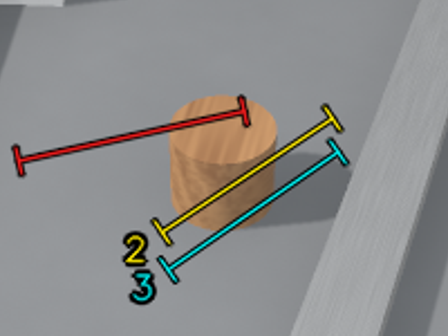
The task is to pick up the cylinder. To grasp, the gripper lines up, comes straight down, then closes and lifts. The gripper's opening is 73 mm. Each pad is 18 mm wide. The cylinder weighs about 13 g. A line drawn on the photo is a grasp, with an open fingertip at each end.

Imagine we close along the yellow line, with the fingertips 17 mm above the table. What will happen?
It's held firmly, and lifts cleanly.
